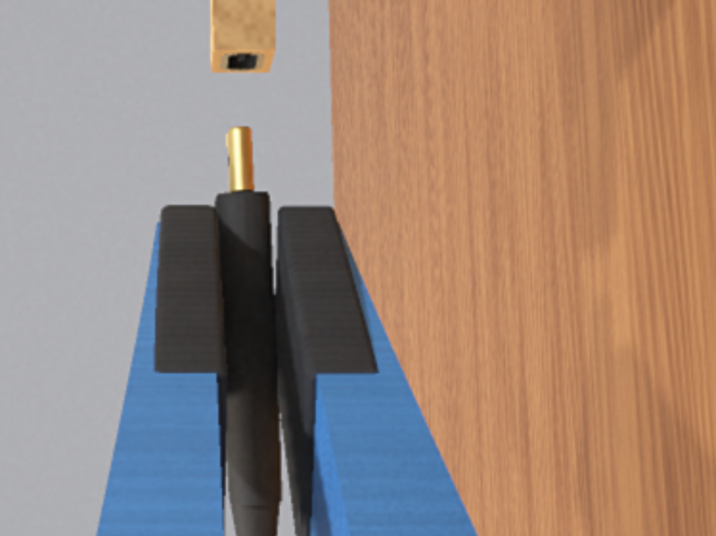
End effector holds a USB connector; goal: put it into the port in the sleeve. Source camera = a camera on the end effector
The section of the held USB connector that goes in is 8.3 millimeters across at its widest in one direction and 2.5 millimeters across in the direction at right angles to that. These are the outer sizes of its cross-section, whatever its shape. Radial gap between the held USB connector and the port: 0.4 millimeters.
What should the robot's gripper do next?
Tilt the USB connector's rear end 2° left and 3° closer to the camera, pivoting on its tip. Shift the USB connector 1.1 mm farther from the camera. Then slide it straight in.

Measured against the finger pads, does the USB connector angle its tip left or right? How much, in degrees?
3° left
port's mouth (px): (242, 61)
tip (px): (238, 130)
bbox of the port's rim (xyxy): [226, 53, 257, 69]
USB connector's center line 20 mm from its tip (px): (246, 312)
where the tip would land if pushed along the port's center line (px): (238, 59)
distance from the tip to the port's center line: 1.2 mm
